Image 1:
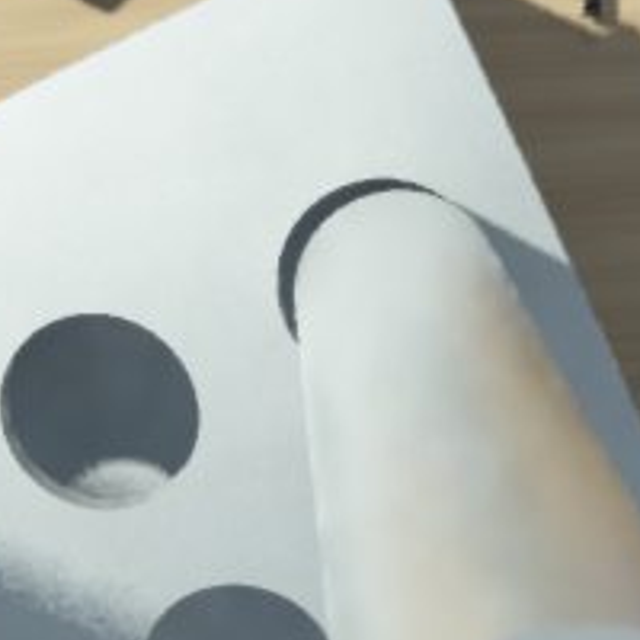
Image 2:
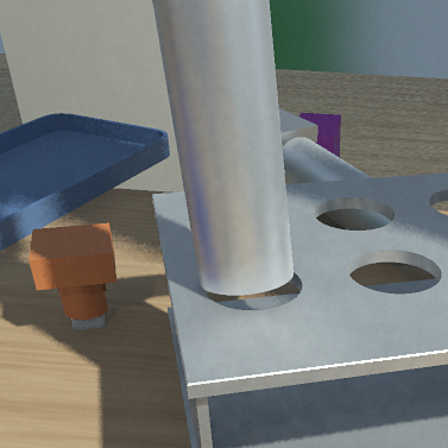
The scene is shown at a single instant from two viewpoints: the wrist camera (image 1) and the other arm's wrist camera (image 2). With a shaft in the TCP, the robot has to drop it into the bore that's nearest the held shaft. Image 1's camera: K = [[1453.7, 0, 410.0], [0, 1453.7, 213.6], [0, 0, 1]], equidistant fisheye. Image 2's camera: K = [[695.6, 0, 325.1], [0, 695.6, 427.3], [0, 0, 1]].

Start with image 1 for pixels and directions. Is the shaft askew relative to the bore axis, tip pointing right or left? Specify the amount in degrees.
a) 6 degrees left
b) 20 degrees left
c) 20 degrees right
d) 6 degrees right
a
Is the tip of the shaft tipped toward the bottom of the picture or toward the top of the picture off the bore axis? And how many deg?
Up, 6 degrees
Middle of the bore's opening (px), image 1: [383, 284]
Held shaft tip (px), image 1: [398, 291]
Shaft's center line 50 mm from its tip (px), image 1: [444, 436]
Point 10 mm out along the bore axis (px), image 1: [381, 299]
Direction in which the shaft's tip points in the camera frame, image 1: [-0.11, -0.26, 0.96]
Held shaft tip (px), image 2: [246, 276]
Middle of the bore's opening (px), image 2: [253, 285]
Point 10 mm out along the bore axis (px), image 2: [252, 255]
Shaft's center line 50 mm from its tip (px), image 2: [223, 98]
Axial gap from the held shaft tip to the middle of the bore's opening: 2.3 mm
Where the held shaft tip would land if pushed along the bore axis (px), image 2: [247, 283]
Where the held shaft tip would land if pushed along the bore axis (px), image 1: [398, 287]
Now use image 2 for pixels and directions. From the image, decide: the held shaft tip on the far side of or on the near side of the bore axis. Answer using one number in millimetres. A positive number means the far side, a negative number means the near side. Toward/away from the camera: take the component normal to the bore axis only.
1.0
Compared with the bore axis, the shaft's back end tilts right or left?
Left
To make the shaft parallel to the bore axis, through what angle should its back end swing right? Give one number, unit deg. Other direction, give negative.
4
